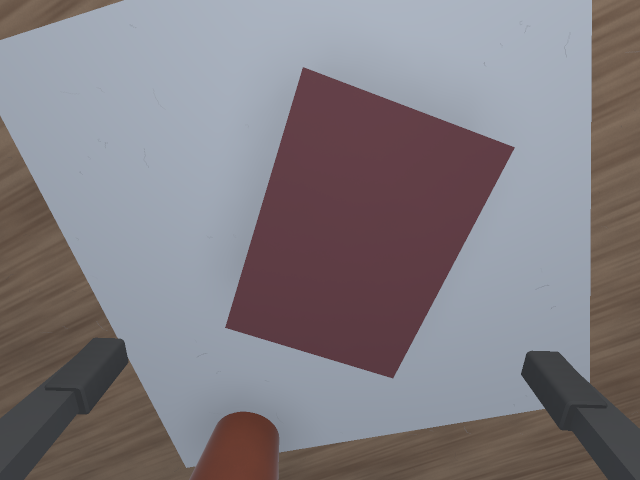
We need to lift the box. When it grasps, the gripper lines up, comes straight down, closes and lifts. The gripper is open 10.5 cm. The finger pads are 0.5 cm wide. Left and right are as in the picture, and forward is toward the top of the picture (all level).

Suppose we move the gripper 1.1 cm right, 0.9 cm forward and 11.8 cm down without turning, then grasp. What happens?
A finger hits the box on the way in.

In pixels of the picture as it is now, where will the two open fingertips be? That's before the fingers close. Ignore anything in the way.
(253, 205) and (439, 209)
